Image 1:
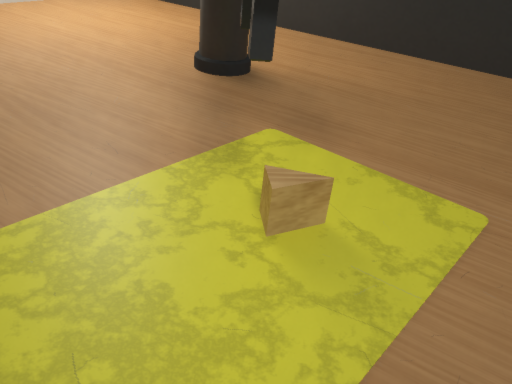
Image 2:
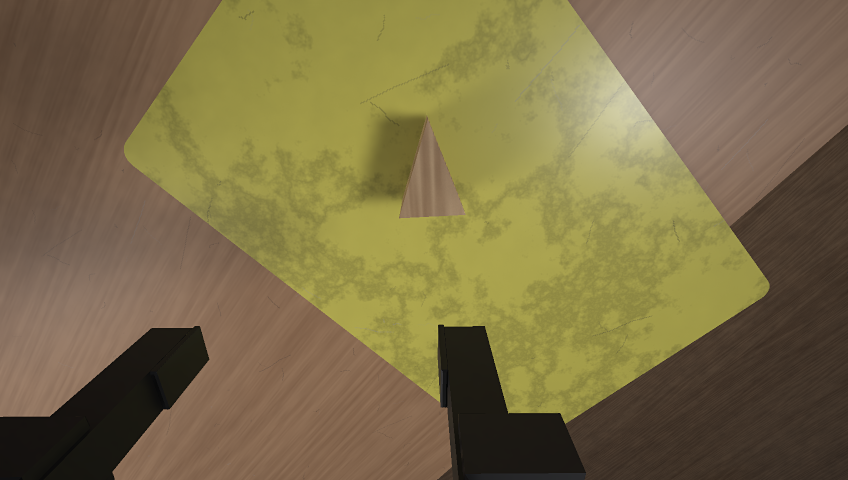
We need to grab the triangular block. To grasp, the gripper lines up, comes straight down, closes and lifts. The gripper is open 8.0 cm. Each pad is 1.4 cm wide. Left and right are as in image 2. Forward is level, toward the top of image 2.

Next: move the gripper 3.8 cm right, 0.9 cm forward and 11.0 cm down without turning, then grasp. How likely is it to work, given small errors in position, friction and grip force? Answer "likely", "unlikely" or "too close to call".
too close to call

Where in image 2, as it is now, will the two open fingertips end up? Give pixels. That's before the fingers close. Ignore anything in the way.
(362, 216) and (492, 216)

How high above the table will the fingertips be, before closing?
2.0 cm
